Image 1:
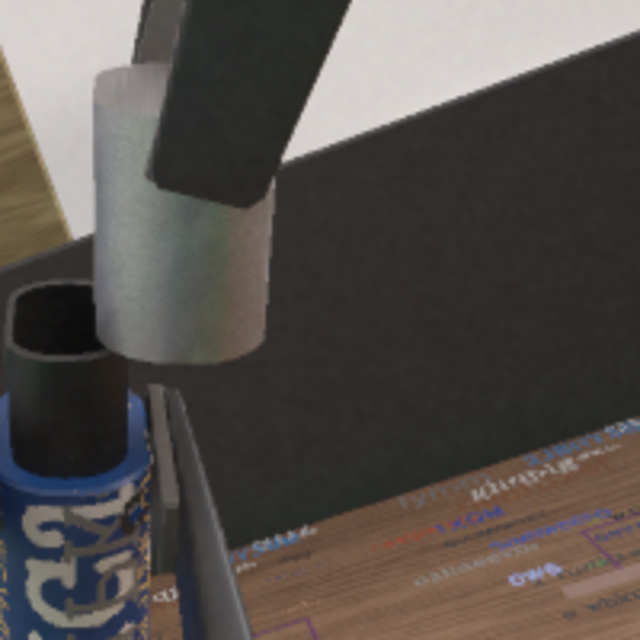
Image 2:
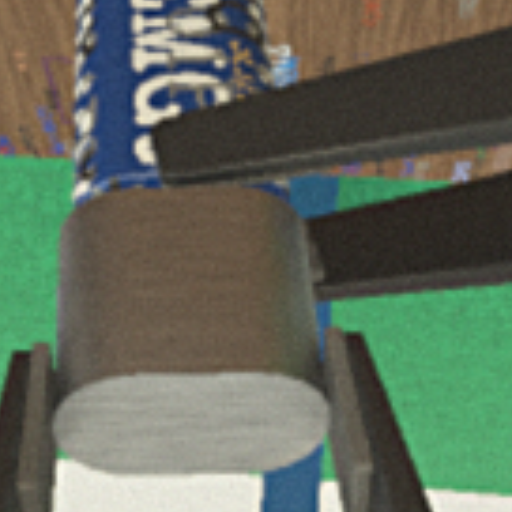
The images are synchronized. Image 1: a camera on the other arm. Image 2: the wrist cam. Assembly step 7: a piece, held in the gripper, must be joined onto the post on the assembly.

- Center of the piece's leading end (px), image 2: (181,242)
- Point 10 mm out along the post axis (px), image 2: (190,365)
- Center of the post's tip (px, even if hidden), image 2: (187,311)
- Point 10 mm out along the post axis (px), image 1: (63,248)
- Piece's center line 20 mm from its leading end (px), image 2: (188,358)
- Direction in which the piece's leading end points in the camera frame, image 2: [-0.04, -0.77, 0.63]
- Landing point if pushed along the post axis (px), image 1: (176,313)
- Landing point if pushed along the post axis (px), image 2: (181,242)
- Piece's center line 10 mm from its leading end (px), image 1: (178,243)
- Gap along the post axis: 0.1 mm
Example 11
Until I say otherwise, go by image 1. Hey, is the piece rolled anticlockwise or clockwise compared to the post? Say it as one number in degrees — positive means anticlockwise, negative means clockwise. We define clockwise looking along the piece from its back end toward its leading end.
-3.2
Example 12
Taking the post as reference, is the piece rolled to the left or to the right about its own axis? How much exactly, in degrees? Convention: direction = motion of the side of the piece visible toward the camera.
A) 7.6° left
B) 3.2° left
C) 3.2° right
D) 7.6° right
B
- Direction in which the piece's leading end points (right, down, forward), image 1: [0.03, 0.89, 0.46]
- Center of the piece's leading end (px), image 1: (176,312)
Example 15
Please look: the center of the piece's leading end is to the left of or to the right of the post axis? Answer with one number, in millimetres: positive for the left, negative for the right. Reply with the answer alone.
-15.4
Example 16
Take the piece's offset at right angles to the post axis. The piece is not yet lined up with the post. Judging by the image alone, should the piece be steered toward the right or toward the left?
Toward the left
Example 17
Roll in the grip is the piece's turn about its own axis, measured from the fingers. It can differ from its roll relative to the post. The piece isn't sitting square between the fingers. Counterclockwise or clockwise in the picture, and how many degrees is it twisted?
Clockwise, 3.2°
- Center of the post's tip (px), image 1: (65,316)
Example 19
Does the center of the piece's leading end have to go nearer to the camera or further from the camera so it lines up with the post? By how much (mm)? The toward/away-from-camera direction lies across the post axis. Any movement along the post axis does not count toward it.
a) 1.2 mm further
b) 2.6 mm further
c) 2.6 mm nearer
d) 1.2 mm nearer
d
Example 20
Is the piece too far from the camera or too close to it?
Too far from the camera, by 1.2 mm.
